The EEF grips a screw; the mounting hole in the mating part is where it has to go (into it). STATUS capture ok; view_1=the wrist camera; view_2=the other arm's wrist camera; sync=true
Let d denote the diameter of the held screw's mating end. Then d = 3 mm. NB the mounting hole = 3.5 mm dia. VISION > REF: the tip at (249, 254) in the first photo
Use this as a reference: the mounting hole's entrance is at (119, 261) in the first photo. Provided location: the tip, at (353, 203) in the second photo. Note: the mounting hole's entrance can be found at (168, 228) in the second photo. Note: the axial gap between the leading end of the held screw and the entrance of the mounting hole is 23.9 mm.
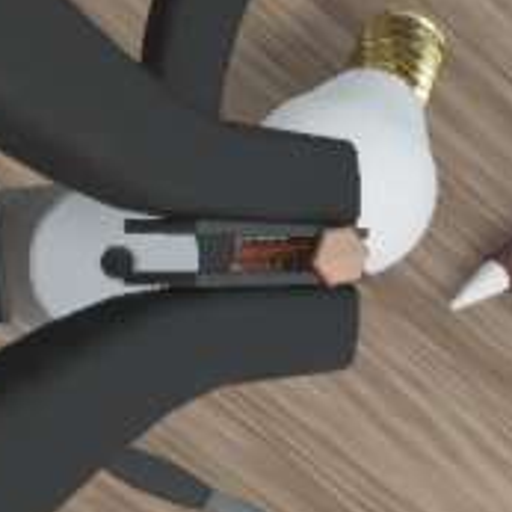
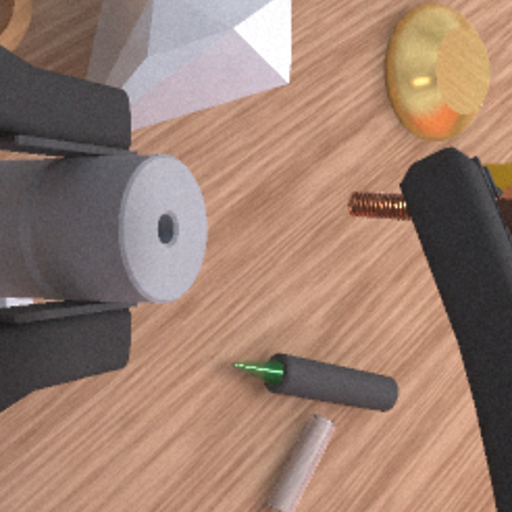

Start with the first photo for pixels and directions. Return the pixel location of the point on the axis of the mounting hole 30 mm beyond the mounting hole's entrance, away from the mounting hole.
(254, 264)
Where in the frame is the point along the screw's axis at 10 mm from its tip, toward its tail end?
(295, 255)
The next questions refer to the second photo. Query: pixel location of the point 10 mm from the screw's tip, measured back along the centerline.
(441, 208)
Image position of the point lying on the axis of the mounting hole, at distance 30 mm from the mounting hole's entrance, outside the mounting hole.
(407, 228)
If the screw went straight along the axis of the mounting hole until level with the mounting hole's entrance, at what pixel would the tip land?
(166, 206)
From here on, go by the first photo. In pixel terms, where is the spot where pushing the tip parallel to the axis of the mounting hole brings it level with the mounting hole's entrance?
(143, 253)
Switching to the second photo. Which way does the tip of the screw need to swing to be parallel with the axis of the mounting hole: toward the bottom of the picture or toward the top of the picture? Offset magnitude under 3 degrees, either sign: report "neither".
down
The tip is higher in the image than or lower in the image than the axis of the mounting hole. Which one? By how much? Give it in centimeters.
0.3 cm higher
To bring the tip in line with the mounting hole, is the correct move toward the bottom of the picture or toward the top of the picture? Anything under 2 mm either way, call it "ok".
down
